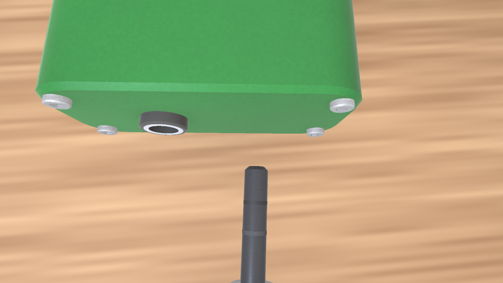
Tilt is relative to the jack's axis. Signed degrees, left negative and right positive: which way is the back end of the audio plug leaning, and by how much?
-2°

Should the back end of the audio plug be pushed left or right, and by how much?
Right, 2°

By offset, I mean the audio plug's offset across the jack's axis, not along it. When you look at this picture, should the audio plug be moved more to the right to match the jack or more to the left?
left

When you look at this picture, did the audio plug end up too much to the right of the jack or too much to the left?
right

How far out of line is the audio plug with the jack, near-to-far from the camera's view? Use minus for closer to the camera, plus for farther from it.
+7.2 mm
